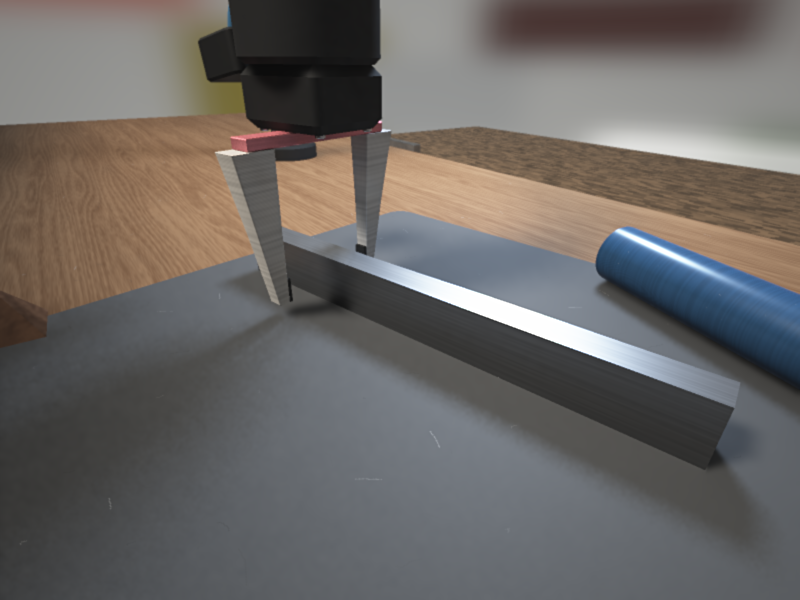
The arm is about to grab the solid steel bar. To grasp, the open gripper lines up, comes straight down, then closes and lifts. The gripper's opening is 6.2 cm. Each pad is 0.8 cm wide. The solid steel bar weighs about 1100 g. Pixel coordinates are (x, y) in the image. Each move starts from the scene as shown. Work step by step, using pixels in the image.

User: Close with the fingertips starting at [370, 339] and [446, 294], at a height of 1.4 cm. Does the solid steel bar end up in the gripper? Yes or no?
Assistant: Way in: clear.
The fingers overlap it by 1.6 cm from their tips.
Width at the pads: 1.7 cm
Once gripped, the pads press on it head-on.
Weight: about 1100 g
Center of mass: [420, 307], 0.1 cm horizontally from the middle of where it's gripped
The pads can hold that.
Answer: Yes

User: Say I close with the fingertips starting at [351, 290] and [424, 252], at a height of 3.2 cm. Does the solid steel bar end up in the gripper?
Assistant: Way in: clear.
Between the pads: nothing. They close 0.3 cm short of it.
Answer: No

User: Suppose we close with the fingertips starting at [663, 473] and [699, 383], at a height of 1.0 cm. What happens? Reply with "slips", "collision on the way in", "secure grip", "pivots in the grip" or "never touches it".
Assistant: Way in: clear.
The fingers overlap it by 1.9 cm from their tips.
Width at the pads: 1.7 cm
Once gripped, the pads press on it head-on.
Weight: about 1100 g
Center of mass: [420, 307], 12.6 cm horizontally from the middle of where it's gripped
That's more twist than the pads can resist.
Answer: pivots in the grip

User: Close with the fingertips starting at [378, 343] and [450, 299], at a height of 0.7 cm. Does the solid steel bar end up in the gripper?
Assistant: Way in: clear.
The fingers overlap it by 2.3 cm from their tips.
Width at the pads: 1.7 cm
Once gripped, the pads press on it head-on.
Weight: about 1100 g
Center of mass: [420, 307], 0.2 cm horizontally from the middle of where it's gripped
The pads can hold that.
Answer: Yes

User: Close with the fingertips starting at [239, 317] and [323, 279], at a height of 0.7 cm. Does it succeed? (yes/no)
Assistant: Way in: a finger hits the solid steel bar at [327, 247].
Answer: no
